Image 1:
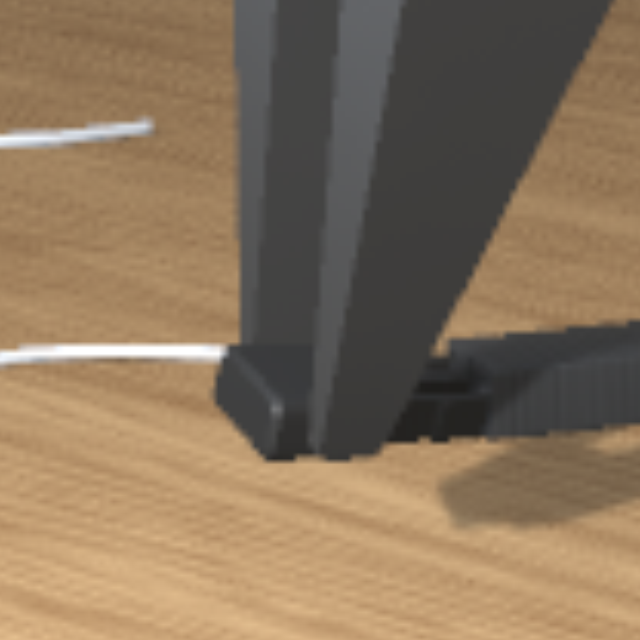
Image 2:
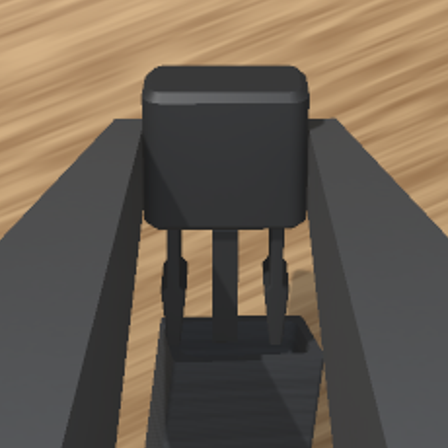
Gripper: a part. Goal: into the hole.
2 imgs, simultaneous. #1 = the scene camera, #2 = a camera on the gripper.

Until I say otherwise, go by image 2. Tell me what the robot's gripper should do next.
Swing the part's tail end 6° to the right and 9° away from the viewer, pivoting on its tip. Twist it 13° anticlockwise, as seen from its tail end. Shift the part 2 mm to the right and 1 mm away from the viewer. Then slide it straight in.
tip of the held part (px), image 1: (463,395)
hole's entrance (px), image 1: (467,390)
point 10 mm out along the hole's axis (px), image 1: (402,397)
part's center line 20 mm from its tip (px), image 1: (340,399)
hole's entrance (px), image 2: (241,337)
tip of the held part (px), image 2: (225,327)
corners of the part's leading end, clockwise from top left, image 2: (170,310), (279,309), (282,344), (167,345)
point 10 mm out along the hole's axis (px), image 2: (251,265)
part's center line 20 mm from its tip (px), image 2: (225,190)
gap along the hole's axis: 1 mm
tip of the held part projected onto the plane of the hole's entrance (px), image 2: (223,337)
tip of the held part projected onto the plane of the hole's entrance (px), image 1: (473,394)
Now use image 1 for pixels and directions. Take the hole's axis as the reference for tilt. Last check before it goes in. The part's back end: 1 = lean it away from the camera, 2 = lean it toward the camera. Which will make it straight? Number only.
1
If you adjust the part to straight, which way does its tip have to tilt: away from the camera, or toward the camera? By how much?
Toward the camera, 10 degrees
